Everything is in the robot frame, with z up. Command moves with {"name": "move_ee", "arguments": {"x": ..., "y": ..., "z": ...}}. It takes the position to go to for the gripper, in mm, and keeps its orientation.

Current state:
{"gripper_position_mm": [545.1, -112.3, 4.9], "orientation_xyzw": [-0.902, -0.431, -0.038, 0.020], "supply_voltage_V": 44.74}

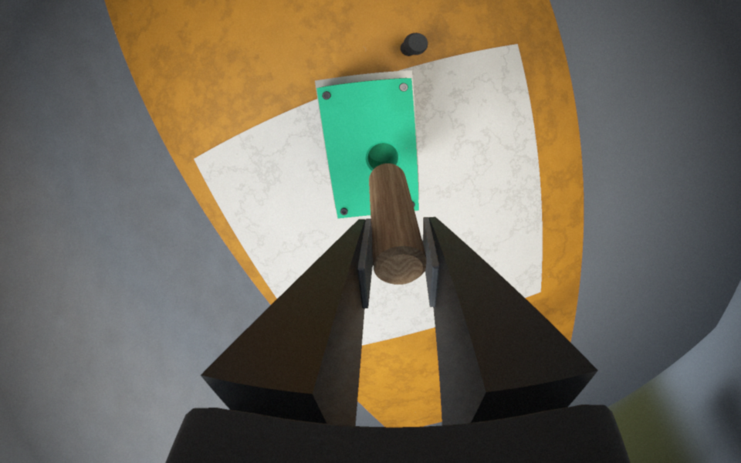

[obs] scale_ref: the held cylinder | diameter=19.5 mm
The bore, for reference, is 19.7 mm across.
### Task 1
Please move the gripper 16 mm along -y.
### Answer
{"name": "move_ee", "arguments": {"x": 545.1, "y": -128.3, "z": 4.9}}
